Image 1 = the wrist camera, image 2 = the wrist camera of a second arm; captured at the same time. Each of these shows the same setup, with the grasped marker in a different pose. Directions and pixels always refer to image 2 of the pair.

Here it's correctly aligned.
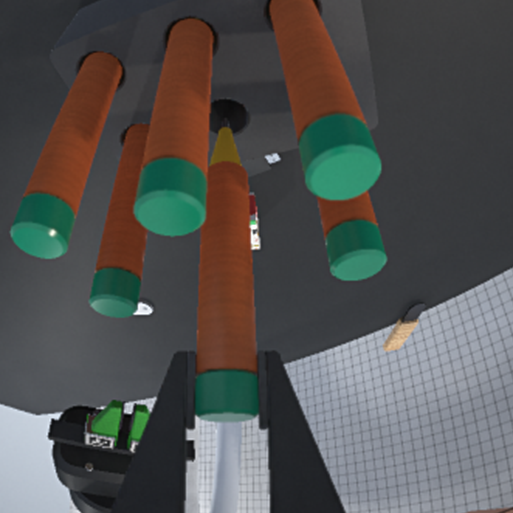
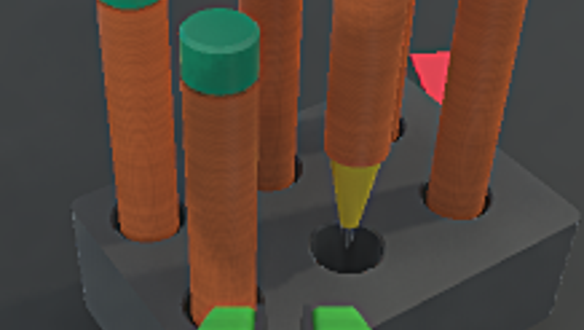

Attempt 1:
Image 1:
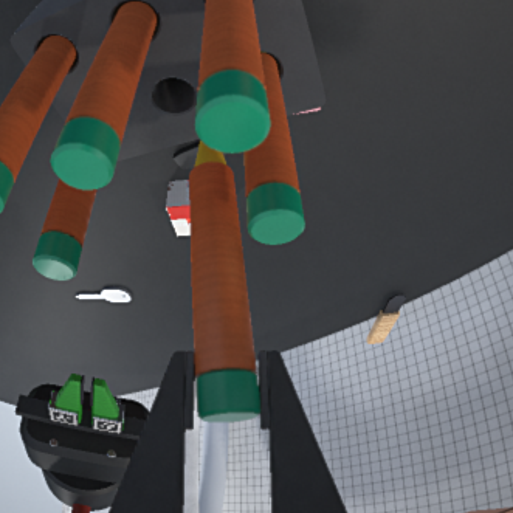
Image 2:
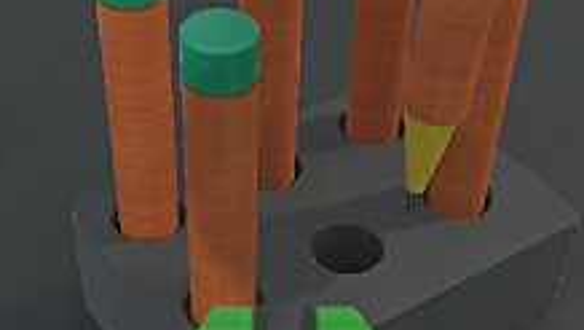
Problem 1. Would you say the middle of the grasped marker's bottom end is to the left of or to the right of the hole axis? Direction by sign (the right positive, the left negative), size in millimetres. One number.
14.7
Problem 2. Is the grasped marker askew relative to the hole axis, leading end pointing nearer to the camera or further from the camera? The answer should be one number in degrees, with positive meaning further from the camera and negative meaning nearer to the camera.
-2
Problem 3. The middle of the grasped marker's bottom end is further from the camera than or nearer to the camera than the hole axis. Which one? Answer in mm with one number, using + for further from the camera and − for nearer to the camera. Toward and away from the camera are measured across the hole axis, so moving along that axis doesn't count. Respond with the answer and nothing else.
3.1
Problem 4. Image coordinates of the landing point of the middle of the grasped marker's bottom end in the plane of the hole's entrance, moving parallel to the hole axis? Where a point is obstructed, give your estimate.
(404, 244)
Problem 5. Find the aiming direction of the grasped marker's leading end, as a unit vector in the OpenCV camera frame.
[-0.10, 0.75, 0.66]

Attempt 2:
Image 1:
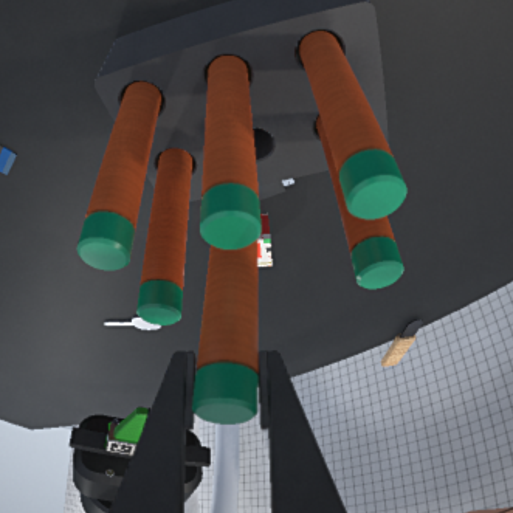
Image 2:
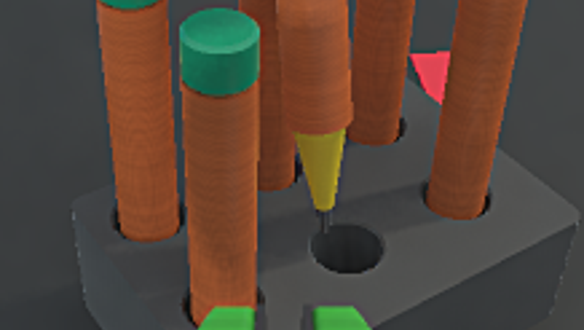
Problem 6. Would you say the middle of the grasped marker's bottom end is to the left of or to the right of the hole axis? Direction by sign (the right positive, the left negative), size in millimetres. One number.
-5.7
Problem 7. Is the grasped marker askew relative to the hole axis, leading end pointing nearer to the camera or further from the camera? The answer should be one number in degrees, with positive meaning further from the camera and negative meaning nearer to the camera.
-7
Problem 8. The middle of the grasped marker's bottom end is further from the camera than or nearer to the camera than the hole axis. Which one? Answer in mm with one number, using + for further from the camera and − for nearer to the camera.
-3.5
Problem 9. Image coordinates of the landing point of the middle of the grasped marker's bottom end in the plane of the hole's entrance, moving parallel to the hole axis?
(324, 253)
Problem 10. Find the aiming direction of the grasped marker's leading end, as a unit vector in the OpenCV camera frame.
[0.07, 0.82, 0.56]

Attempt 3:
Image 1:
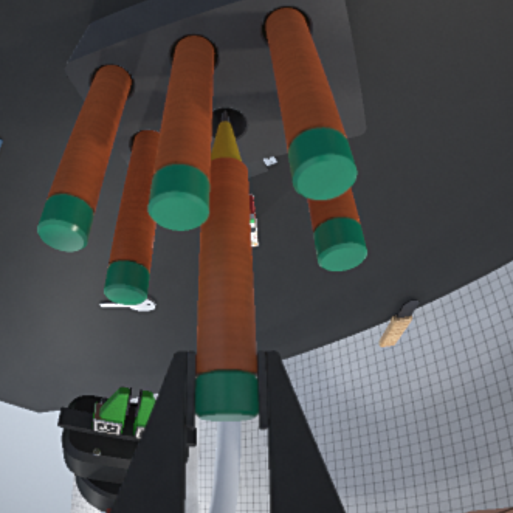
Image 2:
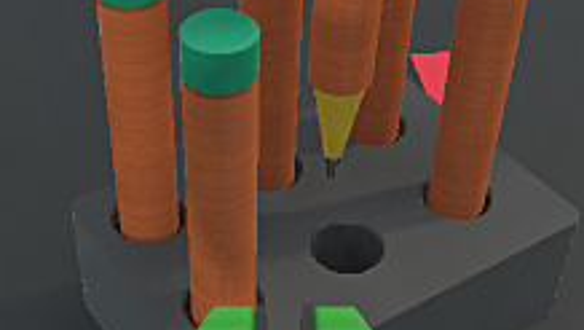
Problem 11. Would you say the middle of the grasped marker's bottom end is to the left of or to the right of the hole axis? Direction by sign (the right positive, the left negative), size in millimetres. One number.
-5.8
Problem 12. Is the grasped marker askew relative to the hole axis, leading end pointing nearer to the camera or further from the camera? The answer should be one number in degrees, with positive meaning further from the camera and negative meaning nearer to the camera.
2
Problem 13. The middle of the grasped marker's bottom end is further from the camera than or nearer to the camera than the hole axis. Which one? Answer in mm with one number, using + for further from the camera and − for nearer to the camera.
14.6
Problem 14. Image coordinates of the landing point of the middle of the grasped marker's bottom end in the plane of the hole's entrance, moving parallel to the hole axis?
(328, 206)
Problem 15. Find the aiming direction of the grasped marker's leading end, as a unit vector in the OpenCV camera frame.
[-0.04, 0.71, 0.70]

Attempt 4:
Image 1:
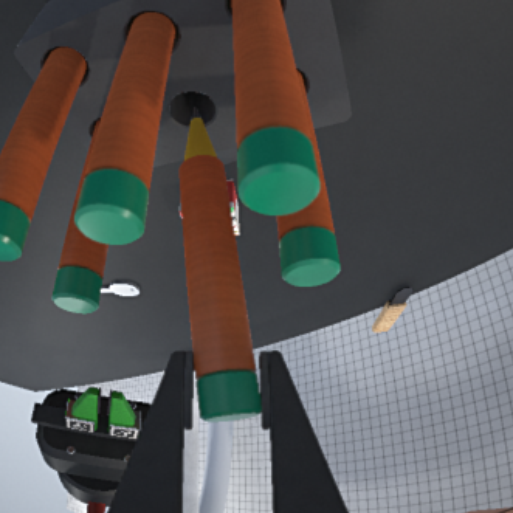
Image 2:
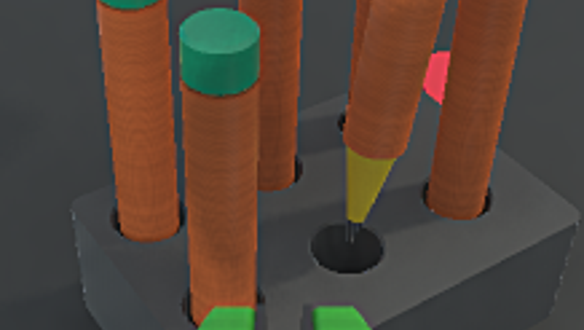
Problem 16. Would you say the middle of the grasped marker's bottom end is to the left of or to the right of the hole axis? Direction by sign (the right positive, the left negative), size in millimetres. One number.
0.7
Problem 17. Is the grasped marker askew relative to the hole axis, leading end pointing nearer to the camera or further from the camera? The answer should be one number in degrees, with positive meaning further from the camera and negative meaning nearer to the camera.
-3
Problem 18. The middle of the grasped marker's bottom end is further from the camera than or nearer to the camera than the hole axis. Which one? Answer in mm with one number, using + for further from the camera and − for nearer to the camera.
1.9
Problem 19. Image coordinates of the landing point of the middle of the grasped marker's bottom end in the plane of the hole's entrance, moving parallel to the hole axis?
(350, 241)
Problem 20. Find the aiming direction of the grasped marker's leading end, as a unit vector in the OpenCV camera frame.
[-0.14, 0.75, 0.64]

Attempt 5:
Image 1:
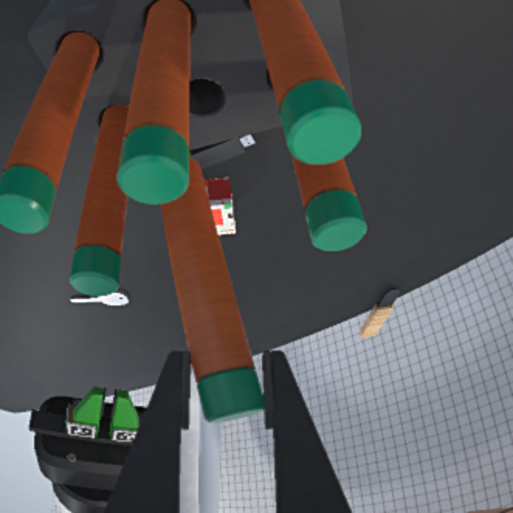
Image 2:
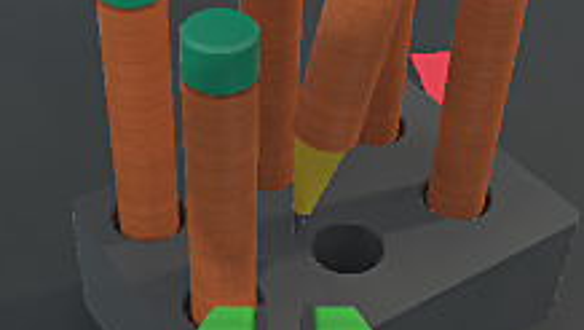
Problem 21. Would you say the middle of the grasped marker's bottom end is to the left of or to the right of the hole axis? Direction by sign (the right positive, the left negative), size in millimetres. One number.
-13.5
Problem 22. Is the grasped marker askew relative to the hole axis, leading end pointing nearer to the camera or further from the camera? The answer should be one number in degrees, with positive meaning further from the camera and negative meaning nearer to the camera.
-1
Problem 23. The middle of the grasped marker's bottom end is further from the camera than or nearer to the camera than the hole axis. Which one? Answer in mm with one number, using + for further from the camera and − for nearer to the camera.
-5.2
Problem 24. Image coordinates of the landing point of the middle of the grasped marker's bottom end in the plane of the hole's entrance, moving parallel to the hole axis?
(293, 255)
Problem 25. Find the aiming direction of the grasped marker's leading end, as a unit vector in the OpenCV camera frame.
[-0.21, 0.73, 0.65]
